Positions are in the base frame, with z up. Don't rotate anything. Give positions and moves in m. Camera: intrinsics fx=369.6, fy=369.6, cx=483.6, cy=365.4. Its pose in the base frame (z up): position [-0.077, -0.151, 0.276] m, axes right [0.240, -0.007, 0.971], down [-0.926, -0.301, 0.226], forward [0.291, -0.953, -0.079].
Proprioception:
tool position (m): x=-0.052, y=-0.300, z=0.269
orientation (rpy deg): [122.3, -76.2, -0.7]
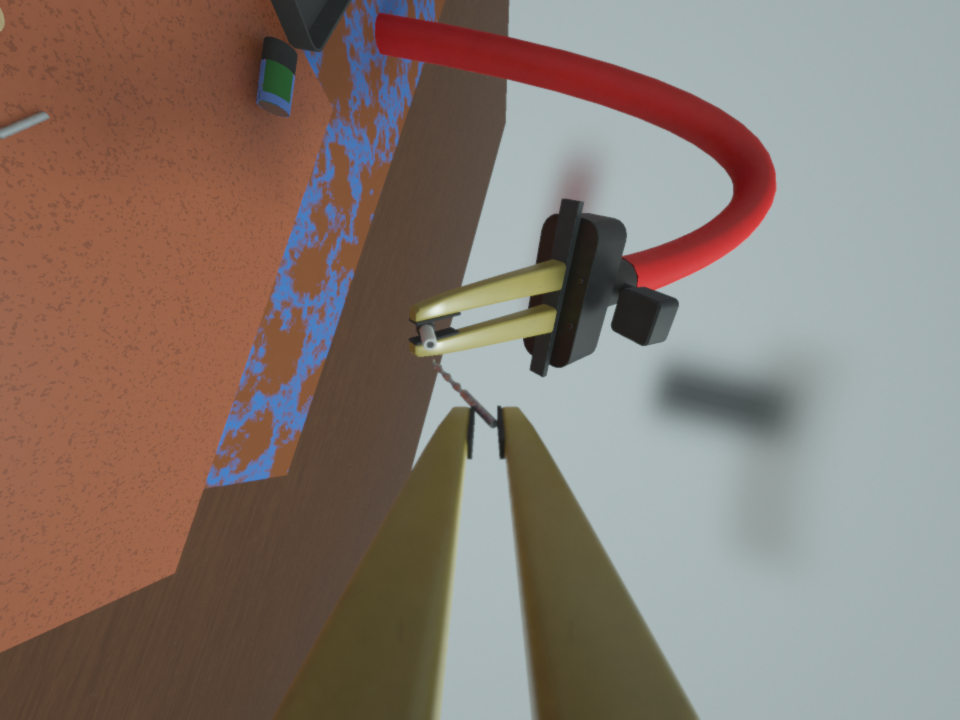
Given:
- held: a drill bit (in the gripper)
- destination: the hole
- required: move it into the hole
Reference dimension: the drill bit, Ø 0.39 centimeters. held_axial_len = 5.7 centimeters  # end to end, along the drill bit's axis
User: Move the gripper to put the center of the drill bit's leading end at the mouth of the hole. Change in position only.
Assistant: x=0.010, y=-0.004, z=-0.005
